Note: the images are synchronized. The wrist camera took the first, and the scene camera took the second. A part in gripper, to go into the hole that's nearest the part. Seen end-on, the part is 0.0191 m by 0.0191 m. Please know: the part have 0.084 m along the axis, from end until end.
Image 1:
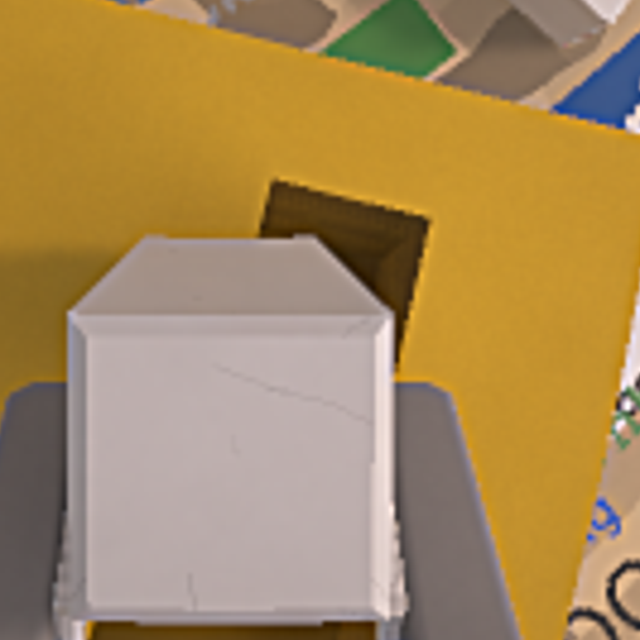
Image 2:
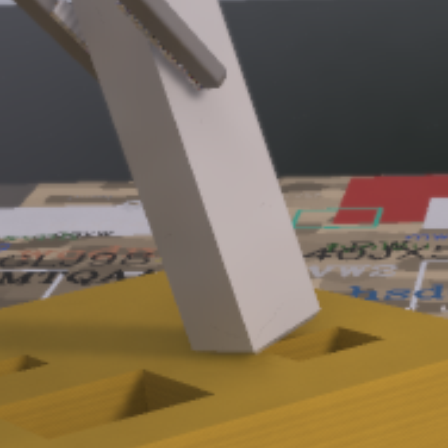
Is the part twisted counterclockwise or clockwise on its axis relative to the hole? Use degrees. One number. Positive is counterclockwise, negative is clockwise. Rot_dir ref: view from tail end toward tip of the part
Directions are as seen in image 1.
15
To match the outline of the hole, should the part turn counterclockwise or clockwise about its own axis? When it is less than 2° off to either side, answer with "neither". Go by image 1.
clockwise
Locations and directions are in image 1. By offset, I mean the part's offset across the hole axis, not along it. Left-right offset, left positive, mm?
12 mm
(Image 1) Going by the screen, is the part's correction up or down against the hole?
The correction is up on the screen.
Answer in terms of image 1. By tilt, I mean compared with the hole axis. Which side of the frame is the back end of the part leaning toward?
Left
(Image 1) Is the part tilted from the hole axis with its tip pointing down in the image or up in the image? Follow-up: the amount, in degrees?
up, 11°
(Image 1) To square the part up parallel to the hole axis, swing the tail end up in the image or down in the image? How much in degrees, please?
up, 11°
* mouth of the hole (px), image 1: (333, 277)
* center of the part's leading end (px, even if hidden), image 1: (230, 319)
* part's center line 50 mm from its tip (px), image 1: (230, 387)
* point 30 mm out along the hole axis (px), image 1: (370, 241)
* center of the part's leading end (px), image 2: (258, 335)
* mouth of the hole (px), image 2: (319, 343)
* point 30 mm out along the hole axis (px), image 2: (300, 196)
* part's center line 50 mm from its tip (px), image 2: (180, 105)
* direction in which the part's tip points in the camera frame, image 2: [0.29, 0.94, 0.19]
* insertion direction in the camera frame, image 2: [0.12, 0.99, 0.08]
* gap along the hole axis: 2 mm
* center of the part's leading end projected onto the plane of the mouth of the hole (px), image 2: (259, 346)
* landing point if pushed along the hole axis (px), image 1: (229, 321)
